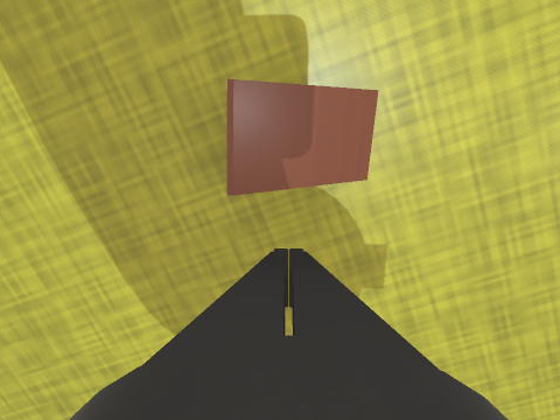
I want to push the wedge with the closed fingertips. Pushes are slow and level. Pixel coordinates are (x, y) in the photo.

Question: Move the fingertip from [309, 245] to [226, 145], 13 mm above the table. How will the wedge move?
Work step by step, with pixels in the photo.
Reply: In the photo, it goes mostly up.
The center of mass is at [288, 134].
The push's line passes left of the center of mass.
Pushing up, left of the center of mass, turns it clockwise.
Answer: It slides, and turns clockwise by about 40° (seen from above).
